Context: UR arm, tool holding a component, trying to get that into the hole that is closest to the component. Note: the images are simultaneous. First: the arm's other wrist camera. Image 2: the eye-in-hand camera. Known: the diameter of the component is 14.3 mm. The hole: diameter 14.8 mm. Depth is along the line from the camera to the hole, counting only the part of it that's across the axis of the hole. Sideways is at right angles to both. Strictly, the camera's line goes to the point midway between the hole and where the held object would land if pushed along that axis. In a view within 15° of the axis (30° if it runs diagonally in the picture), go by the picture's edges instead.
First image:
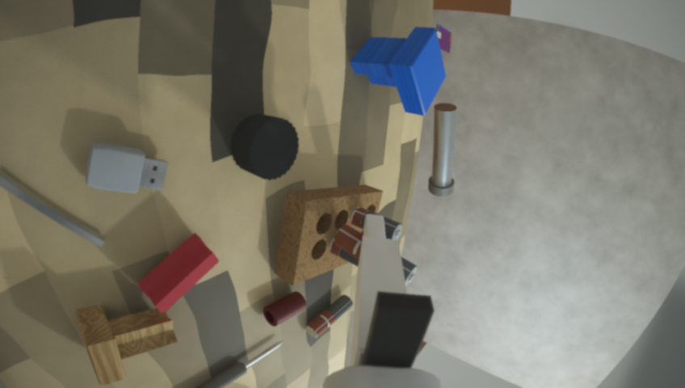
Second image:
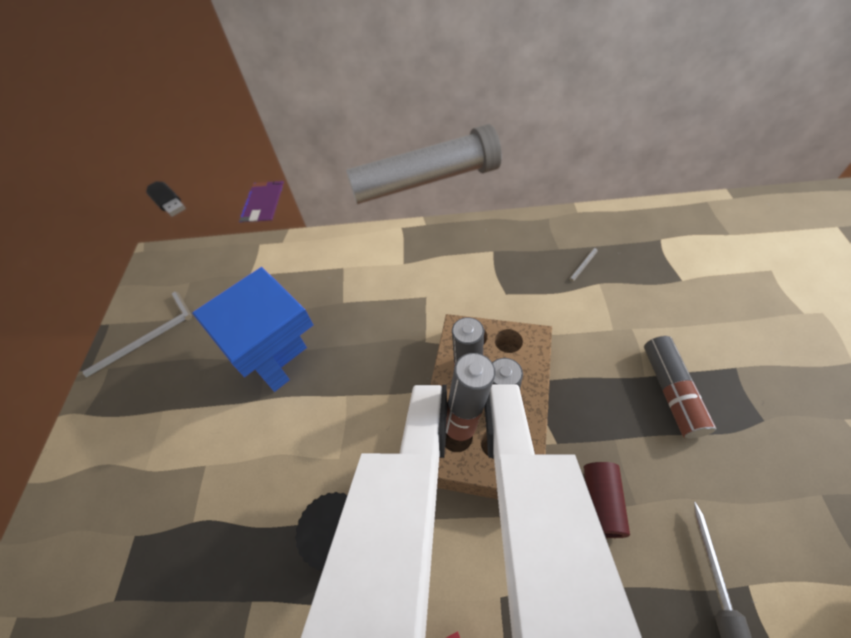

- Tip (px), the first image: [341, 234]
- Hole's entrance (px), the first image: [324, 223]
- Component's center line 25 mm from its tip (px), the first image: [374, 255]
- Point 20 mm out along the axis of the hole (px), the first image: [349, 235]
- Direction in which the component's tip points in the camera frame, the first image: [-0.76, -0.42, 0.50]
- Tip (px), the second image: [459, 424]
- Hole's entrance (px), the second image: [456, 436]
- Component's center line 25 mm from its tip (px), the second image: [466, 400]
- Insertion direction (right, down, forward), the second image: [0.09, 0.56, 0.82]
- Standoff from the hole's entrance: 14.2 mm
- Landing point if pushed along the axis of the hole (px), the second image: [460, 436]
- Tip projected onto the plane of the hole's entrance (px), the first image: [324, 226]

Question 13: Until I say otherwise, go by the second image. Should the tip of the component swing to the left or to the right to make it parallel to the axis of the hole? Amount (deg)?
7° right

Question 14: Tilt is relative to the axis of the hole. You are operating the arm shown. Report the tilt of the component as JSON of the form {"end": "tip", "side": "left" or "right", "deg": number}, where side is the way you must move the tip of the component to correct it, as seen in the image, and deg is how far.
{"end": "tip", "side": "right", "deg": 7}
